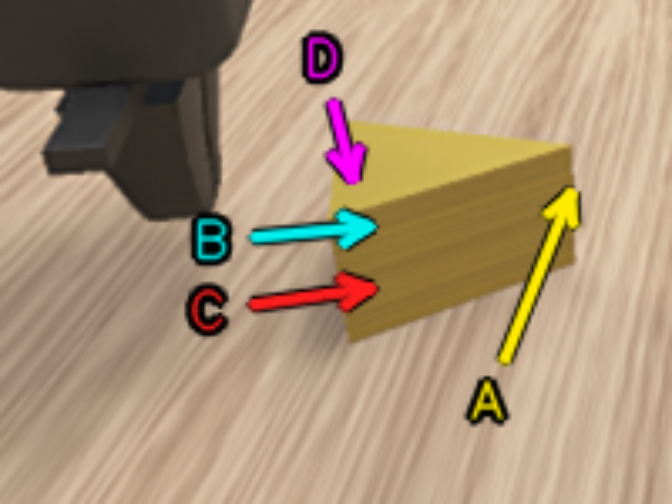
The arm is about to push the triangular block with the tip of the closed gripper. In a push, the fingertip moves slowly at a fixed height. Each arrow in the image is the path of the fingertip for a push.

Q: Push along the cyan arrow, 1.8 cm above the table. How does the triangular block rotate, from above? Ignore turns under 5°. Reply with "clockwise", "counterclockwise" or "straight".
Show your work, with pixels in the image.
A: The push goes from [255, 237] to [369, 226].
In the image, it goes mostly right.
The center of mass is at [422, 220].
The push's line passes through the center of mass.
Pushing right, through the center of mass, slides it with almost no turn.
Answer: straight
